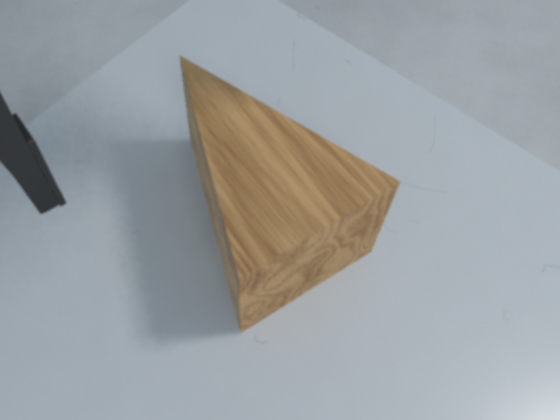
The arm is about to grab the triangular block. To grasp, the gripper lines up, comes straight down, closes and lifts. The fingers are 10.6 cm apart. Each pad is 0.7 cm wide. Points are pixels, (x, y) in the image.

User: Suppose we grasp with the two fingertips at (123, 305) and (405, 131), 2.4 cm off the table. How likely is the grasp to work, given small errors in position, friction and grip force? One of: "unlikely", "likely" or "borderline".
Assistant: likely
